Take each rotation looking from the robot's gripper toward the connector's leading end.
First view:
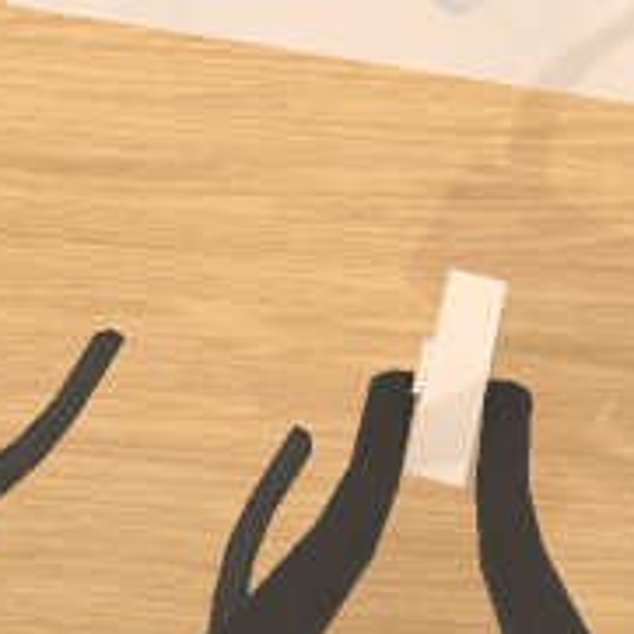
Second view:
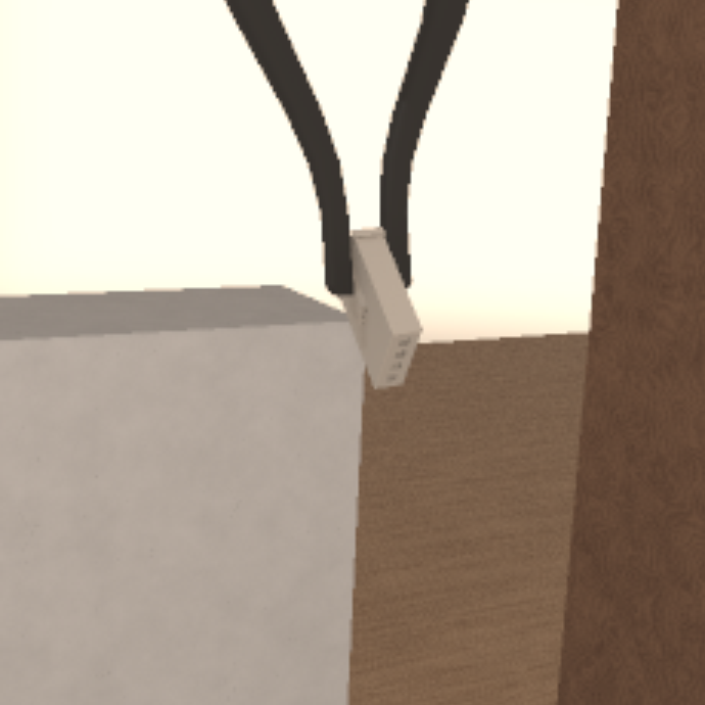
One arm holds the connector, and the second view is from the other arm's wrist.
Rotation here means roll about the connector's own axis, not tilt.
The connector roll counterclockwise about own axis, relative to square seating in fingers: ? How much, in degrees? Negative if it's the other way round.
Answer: -8
